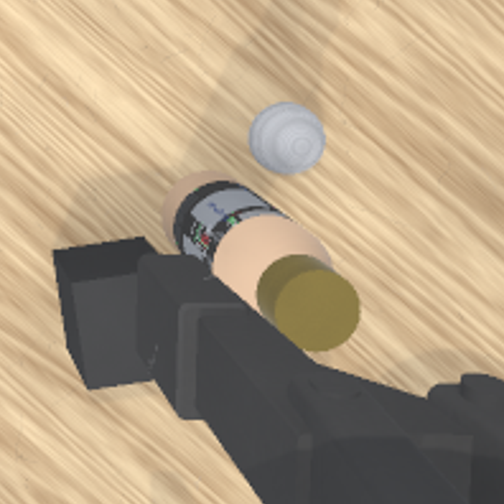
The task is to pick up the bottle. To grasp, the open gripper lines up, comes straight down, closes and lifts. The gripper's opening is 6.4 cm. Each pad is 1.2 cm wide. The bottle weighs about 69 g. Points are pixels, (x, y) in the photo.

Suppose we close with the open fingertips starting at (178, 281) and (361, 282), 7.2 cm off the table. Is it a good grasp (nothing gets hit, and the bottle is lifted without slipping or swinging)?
Yes
